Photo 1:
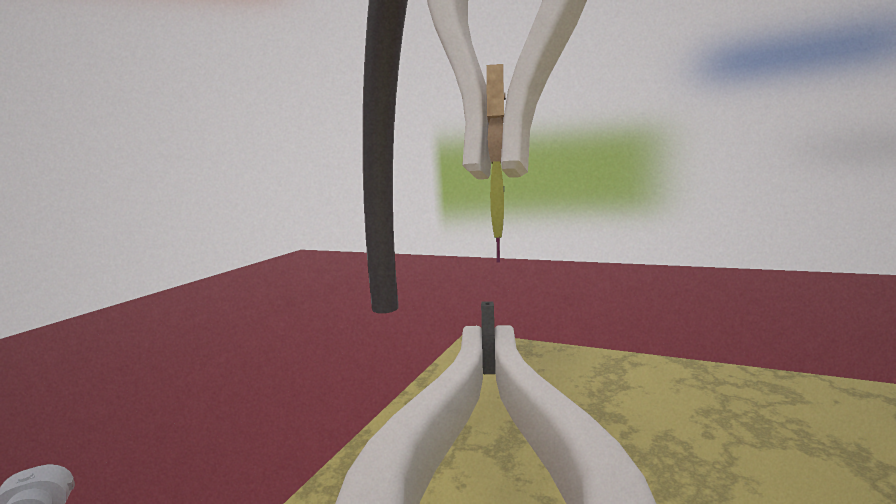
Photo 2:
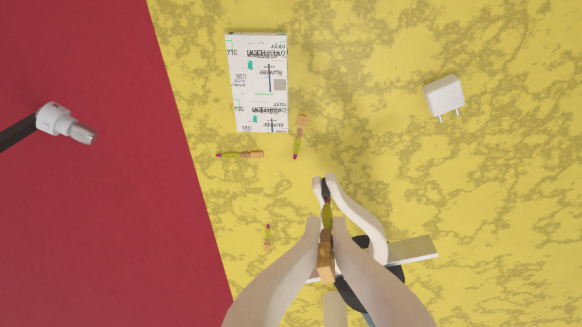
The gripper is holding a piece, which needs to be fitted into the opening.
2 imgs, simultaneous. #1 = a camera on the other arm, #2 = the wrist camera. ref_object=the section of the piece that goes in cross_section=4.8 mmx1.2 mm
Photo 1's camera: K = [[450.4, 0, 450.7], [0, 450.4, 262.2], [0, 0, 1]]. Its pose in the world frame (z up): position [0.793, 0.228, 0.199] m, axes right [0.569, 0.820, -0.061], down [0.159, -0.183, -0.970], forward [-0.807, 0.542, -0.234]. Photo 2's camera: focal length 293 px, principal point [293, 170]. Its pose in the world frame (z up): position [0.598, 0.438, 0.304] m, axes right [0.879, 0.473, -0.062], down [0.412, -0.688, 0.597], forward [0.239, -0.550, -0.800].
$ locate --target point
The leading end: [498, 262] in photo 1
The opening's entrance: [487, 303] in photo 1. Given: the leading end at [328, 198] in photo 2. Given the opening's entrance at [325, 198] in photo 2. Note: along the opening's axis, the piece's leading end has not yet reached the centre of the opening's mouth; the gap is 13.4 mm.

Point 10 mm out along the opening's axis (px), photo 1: [486, 275]
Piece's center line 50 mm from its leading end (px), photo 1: [496, 122]
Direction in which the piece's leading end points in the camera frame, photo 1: [0.02, 1.00, 0.02]
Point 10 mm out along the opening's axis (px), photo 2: [325, 206]
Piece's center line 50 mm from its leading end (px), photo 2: [326, 248]
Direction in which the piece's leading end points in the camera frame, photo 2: [0.12, -0.41, 0.90]
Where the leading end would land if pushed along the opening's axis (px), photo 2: [327, 187]
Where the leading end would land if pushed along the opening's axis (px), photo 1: [499, 299]

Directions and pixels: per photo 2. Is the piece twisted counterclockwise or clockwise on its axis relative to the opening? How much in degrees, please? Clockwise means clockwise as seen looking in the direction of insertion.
Unclear from this view: somewhere between 31° clockwise and 11° counterclockwise. A closer look or another angle would help.

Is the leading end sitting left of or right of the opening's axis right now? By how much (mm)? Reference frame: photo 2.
Right, 1.4 mm

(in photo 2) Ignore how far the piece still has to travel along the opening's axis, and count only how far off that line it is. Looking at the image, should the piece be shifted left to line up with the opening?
Yes

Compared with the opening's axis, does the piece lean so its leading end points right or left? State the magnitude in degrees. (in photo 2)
Right, 1°

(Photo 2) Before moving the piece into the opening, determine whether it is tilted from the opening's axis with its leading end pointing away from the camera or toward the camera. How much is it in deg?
Away, 4°

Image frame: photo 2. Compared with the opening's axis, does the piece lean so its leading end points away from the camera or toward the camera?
Away

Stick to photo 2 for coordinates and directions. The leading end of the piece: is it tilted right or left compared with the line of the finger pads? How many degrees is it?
Right, 2°

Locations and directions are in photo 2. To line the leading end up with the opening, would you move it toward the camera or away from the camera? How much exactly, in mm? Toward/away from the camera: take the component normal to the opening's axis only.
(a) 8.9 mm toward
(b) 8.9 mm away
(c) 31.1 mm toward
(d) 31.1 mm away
b

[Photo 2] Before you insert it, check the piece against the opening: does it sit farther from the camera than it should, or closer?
Closer

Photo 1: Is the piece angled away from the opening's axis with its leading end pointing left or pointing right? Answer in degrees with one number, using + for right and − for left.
0
